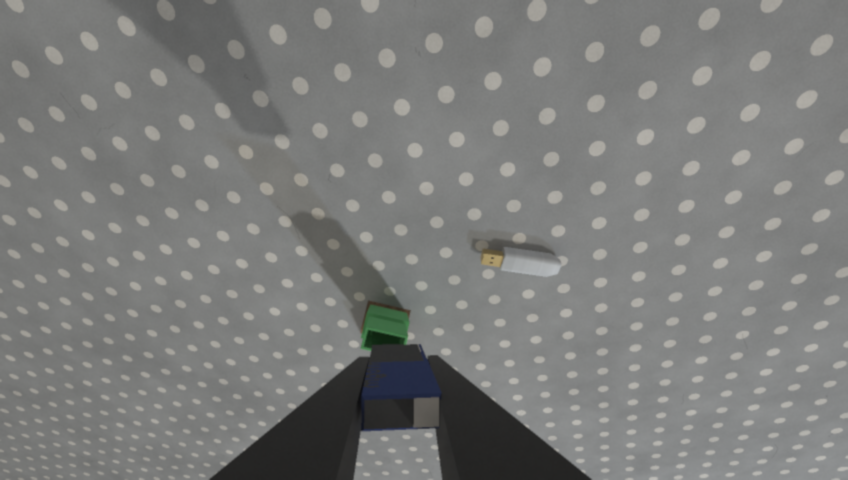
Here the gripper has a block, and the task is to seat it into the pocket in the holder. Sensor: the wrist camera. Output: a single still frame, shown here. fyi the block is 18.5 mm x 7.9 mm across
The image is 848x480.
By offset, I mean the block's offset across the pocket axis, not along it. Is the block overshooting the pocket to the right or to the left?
right
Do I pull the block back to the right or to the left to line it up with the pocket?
left
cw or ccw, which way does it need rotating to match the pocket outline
cw
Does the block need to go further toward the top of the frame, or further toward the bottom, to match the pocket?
Further toward the bottom
